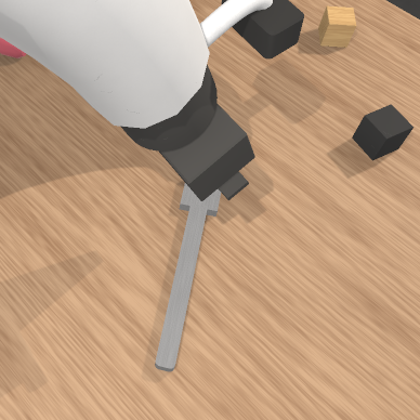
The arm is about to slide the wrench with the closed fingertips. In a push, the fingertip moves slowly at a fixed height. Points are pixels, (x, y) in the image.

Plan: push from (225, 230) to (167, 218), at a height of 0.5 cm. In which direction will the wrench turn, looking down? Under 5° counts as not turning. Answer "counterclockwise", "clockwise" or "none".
counterclockwise
